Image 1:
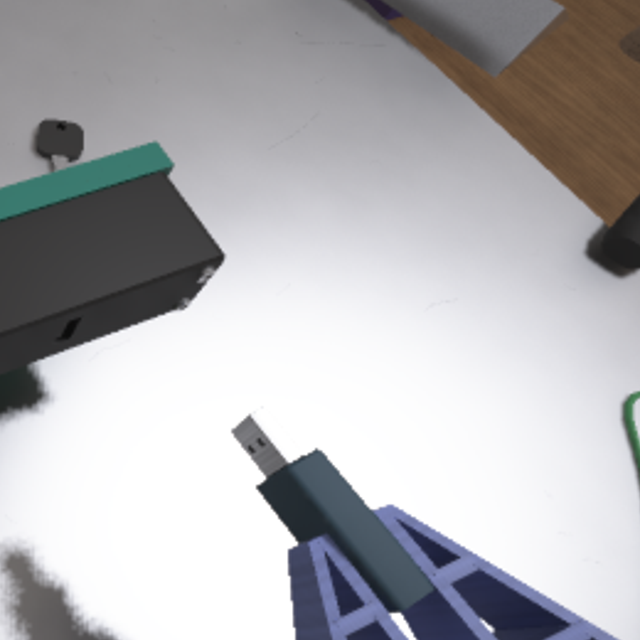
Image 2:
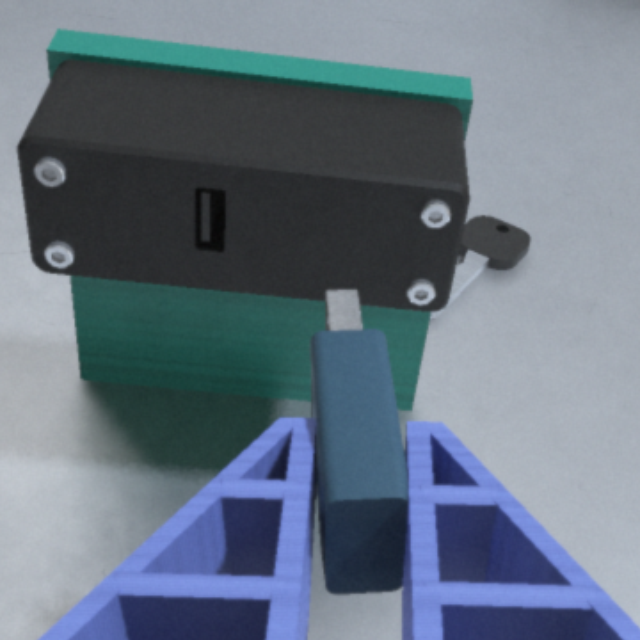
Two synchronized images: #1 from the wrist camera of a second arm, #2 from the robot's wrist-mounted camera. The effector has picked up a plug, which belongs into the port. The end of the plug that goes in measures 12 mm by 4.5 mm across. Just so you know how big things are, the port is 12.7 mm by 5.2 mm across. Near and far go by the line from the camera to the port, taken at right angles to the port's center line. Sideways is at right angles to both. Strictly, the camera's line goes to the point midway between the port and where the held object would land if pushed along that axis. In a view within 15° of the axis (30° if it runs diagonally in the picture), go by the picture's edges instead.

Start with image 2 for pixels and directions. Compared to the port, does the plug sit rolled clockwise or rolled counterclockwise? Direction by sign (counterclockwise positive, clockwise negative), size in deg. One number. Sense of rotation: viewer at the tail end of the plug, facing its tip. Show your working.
Across its tip, its midline runs from (325, 324) to (356, 323)
Matched to the port, that would run from (325, 322) to (356, 324)
So it's rolled about 5° counterclockwise
=> 5
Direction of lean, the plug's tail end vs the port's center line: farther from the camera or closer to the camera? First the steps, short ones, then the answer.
If it were straight, the plug would be seen about 39° from end-on
It's seen about 38° from end-on
Its tail end leans 39 - 38 = 1° closer to the camera, so its tip points farther from the camera
=> Closer
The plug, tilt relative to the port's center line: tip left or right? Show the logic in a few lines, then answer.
Tip at (341, 323)
30 mm back along its center line: (358, 475)
If it were straight, that would be at (332, 478)
The difference has a component of 25.0 px right
At about 8.2 px/mm, that's 25.0 / 8.2 = 3.0 mm
Its tail end leans asin(3.0 / 30) = 6° that way, so its tip points left
=> Left
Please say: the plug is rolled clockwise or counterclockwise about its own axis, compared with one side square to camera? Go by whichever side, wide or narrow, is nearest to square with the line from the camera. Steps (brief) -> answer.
Across its tip, its midline runs from (325, 324) to (356, 323)
Square to the camera, that would run from (325, 325) to (356, 321)
So it's rolled about 6° clockwise
=> Clockwise
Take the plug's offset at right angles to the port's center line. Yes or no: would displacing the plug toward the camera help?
No
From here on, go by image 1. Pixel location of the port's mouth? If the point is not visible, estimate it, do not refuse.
(67, 331)
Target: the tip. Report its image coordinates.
(246, 418)
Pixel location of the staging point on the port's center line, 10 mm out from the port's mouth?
(86, 366)
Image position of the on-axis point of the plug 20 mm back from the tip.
(312, 501)
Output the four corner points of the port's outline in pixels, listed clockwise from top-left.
(63, 322), (82, 316), (70, 338), (52, 345)
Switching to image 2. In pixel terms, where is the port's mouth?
(210, 220)
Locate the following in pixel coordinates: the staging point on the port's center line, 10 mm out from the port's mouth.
(202, 254)
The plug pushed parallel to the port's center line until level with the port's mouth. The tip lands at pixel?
(348, 188)
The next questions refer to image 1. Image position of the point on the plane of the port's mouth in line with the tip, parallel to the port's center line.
(158, 285)
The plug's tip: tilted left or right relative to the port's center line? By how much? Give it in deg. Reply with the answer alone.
6° left
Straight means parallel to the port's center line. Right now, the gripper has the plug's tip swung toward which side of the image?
Left
